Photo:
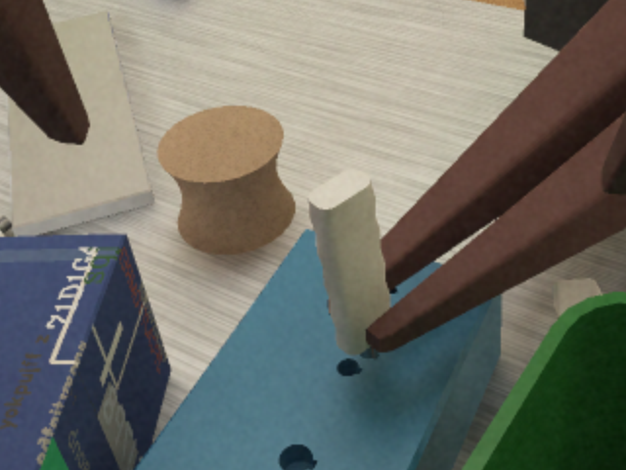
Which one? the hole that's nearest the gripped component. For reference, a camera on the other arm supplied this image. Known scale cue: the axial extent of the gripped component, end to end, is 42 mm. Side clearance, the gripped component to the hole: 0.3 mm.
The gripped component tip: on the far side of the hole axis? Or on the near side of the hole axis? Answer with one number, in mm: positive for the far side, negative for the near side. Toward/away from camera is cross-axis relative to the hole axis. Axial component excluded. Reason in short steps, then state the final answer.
Bottom at (368, 351), hole at (347, 367)
Gap along the axis ≈ 8.2 mm
Pushed straight in, it lands at (371, 377)
Its miss has a component of 13.2 px to the near side
Scale that way ≈ 3.91 px/mm
Offset = 13.2 / 3.91 = 3.4 mm
So: -3.4
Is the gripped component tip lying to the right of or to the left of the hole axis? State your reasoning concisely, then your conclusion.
Bottom at (368, 351), hole at (347, 367)
Gap along the axis ≈ 8.2 mm
Pushed straight in, it lands at (371, 377)
Its miss has a component of 22.3 px right
Scale that way ≈ 4.9 px/mm
Offset = 22.3 / 4.9 = 4.6 mm
So: right
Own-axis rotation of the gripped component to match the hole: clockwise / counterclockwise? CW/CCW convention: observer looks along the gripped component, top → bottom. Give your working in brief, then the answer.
Across its bottom, its midline runs from (360, 356) to (376, 345)
Matched to the hole, that would run from (364, 358) to (372, 343)
So it's rolled about 26° clockwise
So: counterclockwise
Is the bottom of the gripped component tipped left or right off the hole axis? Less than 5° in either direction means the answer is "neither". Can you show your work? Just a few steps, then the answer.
Bottom at (368, 351)
30 mm back along its center line: (348, 241)
If it were straight, that would be at (355, 239)
The difference has a component of 6.8 px left
At about 5.67 px/mm, that's 6.8 / 5.67 = 1.2 mm
Its top leans asin(1.2 / 30) = 2° that way, so its bottom points right
So: neither
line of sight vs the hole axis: 39°
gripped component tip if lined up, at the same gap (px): (344, 341)
